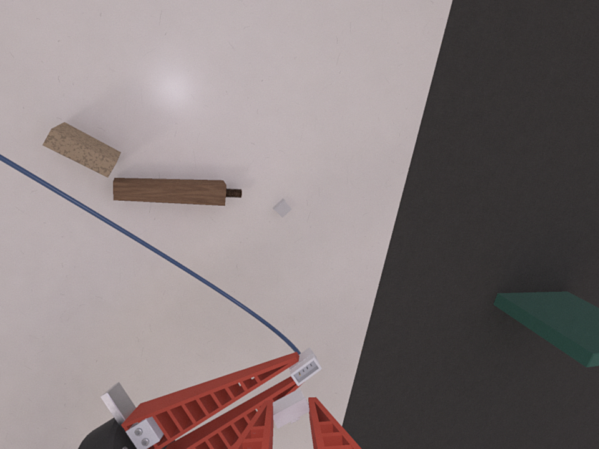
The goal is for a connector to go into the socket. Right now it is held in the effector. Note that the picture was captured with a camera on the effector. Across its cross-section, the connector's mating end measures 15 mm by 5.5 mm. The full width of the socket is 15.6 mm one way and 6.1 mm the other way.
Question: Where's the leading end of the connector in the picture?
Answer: [288, 400]

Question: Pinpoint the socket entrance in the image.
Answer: [306, 371]

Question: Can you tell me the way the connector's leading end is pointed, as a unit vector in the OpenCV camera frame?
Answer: [-0.12, 0.09, 0.99]

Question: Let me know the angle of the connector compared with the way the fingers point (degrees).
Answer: 5

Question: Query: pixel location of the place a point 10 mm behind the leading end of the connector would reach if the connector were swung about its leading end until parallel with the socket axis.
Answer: [290, 409]

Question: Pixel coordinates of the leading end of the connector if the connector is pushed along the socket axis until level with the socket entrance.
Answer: [282, 363]

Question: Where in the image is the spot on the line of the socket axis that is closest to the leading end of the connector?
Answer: [319, 411]

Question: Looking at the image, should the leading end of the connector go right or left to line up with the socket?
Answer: right

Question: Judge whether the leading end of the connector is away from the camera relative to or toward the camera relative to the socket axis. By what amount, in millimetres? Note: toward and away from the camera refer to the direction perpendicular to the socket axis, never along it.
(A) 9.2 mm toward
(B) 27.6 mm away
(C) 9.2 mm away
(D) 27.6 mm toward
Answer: A

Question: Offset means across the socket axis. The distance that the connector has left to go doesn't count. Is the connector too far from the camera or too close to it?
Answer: Too close to the camera, by 9.2 mm.

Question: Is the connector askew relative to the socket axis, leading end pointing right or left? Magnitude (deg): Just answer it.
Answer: 2° left

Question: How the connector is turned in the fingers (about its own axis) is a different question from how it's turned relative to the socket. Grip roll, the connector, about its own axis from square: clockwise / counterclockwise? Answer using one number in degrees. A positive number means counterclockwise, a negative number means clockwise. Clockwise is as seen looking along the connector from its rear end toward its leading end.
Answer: 22

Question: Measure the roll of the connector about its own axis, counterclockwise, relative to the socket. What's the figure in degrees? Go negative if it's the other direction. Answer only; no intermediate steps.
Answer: -9

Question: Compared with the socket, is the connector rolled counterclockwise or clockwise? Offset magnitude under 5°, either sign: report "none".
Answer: clockwise
